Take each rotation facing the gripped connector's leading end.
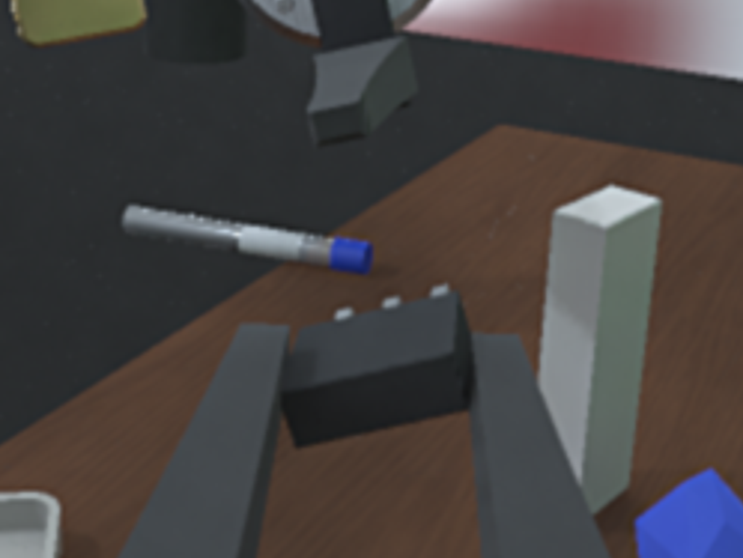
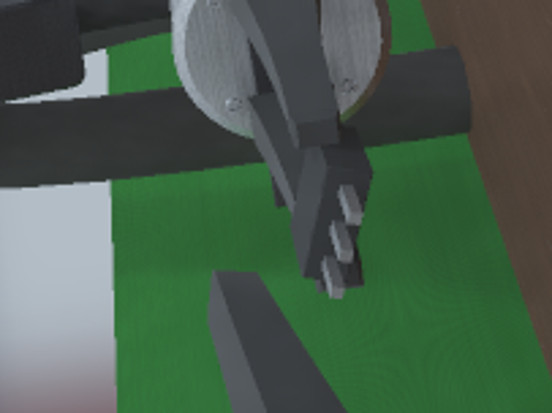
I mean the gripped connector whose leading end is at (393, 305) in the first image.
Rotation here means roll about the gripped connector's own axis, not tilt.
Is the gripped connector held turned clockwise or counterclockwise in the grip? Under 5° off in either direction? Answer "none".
Clockwise
